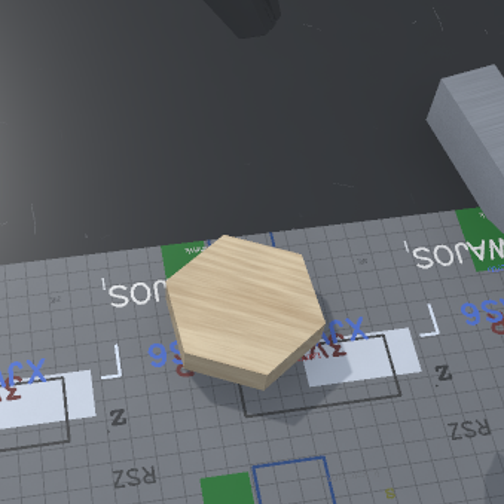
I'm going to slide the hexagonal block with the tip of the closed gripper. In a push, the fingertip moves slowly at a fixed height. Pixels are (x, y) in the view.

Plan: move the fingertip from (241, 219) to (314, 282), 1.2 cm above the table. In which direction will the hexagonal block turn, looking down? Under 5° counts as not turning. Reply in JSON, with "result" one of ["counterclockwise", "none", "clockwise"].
{"result": "clockwise"}
